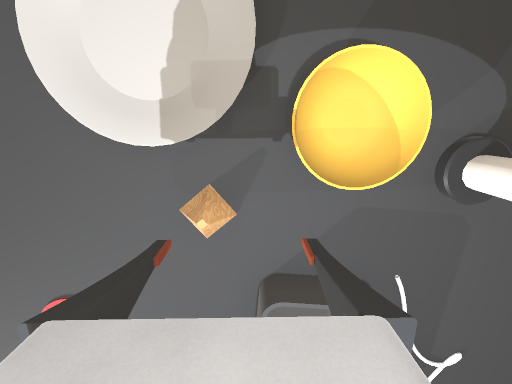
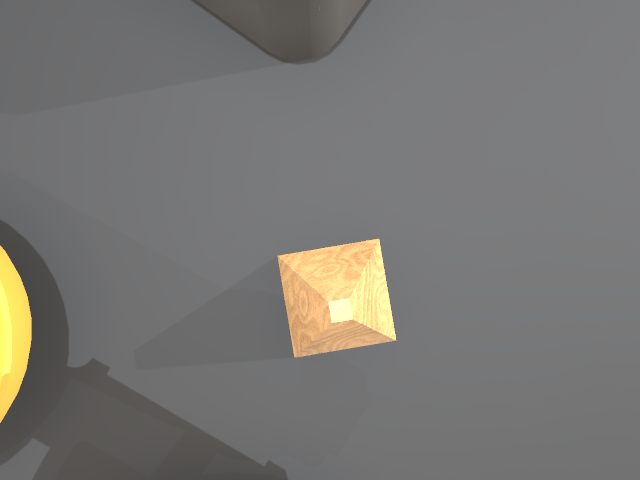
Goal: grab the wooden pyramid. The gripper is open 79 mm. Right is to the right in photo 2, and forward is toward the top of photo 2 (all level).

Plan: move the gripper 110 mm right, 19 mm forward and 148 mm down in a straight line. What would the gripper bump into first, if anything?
Nothing
